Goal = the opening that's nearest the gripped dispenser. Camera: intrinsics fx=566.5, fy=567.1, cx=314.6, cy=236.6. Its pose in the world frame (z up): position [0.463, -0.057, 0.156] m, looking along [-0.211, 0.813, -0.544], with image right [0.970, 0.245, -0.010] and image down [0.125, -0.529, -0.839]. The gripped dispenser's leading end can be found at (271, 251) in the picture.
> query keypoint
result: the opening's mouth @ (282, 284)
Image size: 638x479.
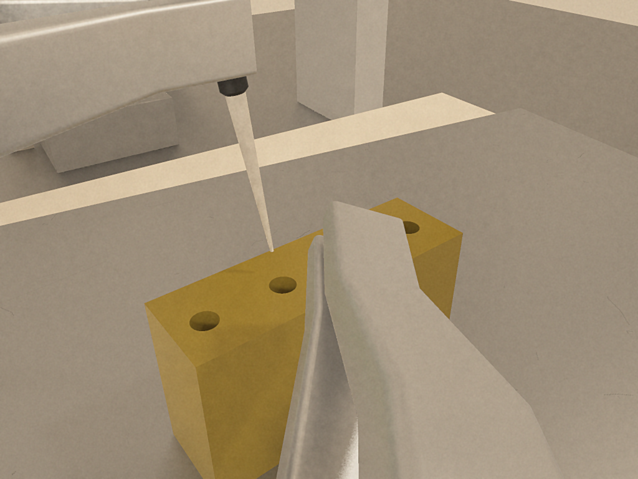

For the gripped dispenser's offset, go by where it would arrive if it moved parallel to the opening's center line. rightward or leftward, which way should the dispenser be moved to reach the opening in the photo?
rightward

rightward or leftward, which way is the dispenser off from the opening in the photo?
leftward

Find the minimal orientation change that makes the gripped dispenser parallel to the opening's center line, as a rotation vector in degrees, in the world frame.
[0, 9, 0]

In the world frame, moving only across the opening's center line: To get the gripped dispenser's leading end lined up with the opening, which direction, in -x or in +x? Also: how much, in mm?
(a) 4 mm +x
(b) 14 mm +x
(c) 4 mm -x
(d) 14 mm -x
a

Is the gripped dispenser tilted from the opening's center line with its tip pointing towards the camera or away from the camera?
towards

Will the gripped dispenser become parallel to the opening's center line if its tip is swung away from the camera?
yes

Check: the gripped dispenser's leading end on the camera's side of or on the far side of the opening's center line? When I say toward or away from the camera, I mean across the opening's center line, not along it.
far side

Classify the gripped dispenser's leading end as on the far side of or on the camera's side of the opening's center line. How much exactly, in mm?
6 mm to the far side

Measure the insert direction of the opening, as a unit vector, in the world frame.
[0.00, 0.00, -1.00]

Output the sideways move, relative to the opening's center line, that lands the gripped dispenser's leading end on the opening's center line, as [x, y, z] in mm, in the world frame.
[4.4, -4.7, 0.0]

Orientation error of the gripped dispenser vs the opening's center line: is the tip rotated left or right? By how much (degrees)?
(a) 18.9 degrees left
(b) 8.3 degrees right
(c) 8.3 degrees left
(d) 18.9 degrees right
b

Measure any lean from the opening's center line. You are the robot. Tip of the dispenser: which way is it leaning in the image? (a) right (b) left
a
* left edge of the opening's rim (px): (268, 285)
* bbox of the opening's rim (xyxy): [268, 276, 296, 293]
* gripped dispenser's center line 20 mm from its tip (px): (257, 189)
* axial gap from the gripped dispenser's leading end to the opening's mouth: 8 mm
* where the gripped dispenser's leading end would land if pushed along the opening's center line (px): (273, 273)
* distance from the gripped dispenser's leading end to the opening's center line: 6 mm
